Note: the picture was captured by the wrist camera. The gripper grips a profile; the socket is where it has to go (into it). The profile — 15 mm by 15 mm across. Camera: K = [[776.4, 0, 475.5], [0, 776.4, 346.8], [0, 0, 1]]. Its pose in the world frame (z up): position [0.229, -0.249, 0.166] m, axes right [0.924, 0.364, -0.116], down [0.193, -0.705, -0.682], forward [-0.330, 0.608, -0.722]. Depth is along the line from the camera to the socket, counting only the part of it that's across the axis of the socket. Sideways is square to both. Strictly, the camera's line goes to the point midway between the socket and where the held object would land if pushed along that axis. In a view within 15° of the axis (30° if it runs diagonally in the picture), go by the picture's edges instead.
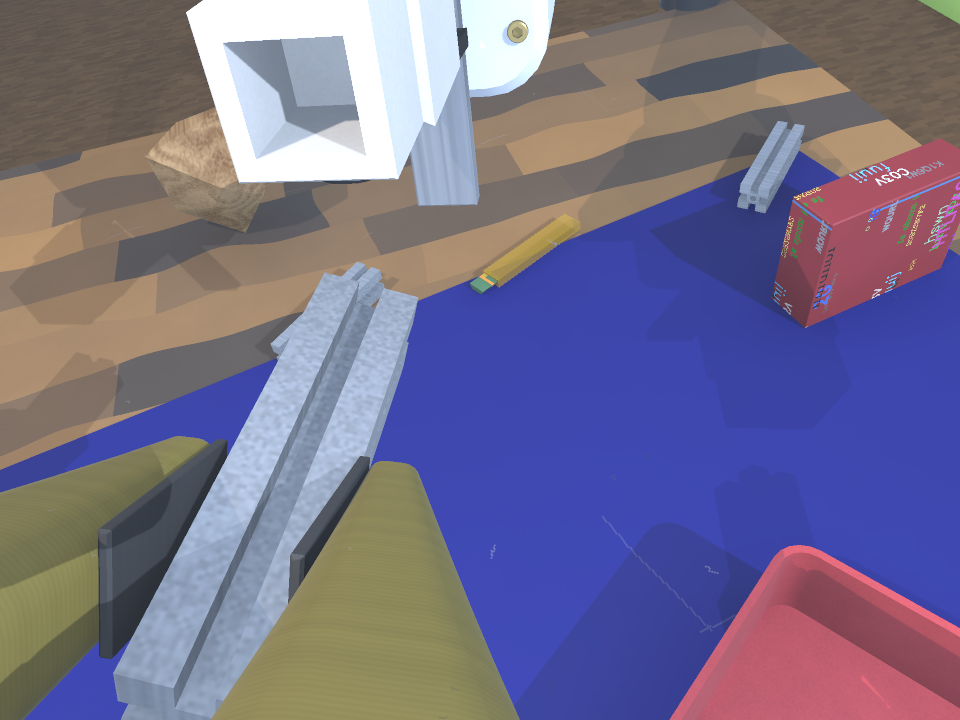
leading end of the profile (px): (365, 321)

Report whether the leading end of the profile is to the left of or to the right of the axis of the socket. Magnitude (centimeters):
2.40 cm right

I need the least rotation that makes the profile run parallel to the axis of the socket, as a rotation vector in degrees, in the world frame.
[0, 0, 1]
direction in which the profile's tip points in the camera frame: [0.14, -0.62, 0.77]

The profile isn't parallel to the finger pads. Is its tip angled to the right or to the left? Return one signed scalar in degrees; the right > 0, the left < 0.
1.0

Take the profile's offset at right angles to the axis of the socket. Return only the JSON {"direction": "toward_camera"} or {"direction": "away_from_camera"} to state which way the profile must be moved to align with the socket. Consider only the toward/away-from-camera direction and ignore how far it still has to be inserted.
{"direction": "toward_camera"}

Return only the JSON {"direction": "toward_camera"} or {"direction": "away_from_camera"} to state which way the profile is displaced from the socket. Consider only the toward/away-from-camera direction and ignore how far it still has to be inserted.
{"direction": "away_from_camera"}
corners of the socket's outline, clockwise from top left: (222, 42), (342, 35), (366, 156), (256, 159)
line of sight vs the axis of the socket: 29.4°
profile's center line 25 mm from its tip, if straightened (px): (321, 431)

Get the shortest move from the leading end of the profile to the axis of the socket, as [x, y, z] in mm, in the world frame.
[-5.6, 3.6, 34.4]

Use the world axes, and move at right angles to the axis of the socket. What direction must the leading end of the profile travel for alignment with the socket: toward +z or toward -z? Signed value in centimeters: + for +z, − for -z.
3.44

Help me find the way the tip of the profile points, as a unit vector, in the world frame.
[-0.24, 0.96, -0.15]

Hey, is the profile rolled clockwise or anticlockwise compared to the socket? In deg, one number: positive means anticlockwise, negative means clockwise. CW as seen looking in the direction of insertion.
-18.1
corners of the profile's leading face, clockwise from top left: (324, 272), (418, 297), (403, 367), (316, 344)

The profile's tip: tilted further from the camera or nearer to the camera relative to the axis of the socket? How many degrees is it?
0.0°

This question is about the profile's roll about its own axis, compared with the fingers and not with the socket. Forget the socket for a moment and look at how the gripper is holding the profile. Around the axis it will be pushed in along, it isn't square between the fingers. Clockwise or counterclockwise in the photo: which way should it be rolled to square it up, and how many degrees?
counterclockwise, 10.4 degrees

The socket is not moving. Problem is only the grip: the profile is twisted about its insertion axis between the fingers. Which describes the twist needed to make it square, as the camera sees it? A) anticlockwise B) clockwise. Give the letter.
A
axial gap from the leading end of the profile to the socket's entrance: 0.50 cm

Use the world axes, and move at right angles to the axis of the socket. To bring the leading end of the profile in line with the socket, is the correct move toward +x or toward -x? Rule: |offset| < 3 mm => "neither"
-x

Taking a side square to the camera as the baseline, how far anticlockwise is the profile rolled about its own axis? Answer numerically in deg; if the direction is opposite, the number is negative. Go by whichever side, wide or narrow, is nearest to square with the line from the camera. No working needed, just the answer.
10.0

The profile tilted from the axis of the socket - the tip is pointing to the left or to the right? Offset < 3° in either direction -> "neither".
neither
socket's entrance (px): (296, 101)
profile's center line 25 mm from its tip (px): (320, 430)
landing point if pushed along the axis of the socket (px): (372, 303)
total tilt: 0.7°
